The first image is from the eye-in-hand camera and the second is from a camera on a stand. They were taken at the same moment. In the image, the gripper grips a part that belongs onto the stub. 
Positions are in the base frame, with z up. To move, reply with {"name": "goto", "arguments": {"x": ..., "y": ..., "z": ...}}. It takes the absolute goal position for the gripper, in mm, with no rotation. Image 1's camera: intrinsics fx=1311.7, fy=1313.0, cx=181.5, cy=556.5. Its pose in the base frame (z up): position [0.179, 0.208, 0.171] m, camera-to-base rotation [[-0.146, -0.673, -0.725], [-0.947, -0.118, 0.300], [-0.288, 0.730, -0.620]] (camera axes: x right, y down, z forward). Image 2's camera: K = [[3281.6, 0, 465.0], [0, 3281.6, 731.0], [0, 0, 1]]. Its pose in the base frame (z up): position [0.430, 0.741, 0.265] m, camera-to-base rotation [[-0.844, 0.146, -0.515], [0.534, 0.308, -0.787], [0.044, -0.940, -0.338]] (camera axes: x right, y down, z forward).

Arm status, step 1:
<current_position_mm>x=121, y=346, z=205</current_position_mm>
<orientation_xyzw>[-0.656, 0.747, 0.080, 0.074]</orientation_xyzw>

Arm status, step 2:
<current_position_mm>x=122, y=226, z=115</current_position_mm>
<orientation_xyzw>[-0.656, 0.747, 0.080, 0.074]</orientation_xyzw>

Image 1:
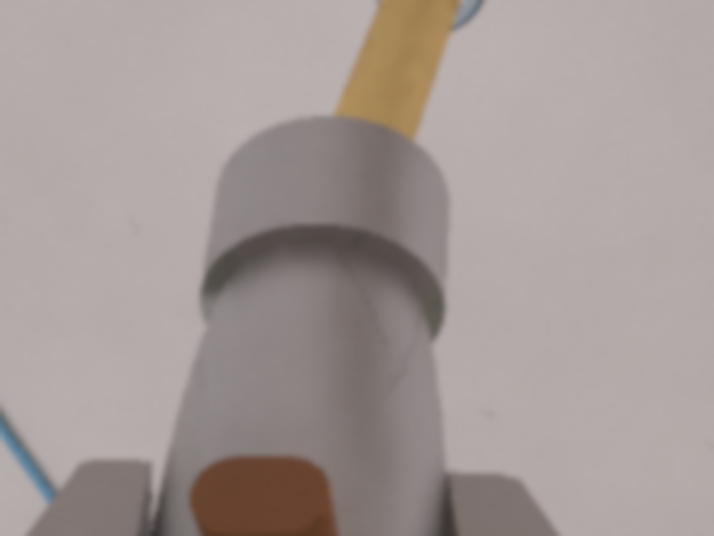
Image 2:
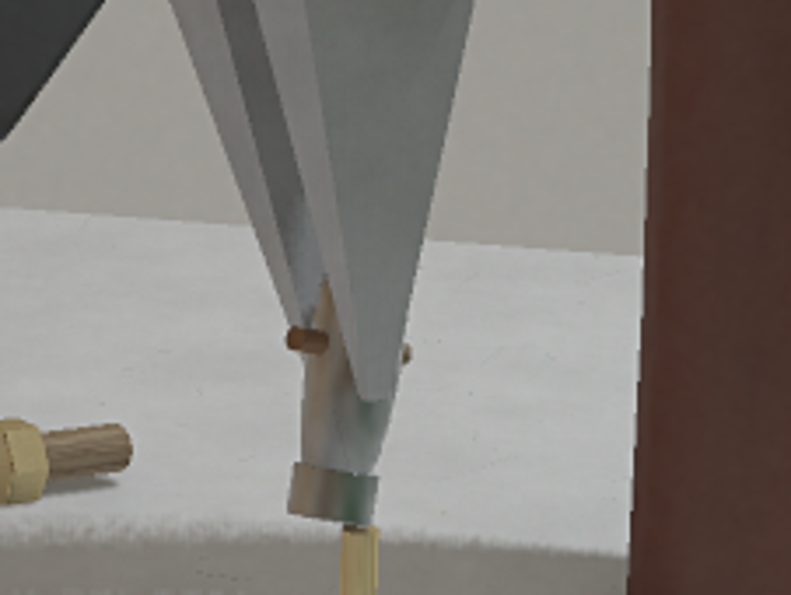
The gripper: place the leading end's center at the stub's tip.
{"name": "goto", "arguments": {"x": 116, "y": 227, "z": 113}}
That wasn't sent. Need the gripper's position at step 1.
x=121, y=346, z=205
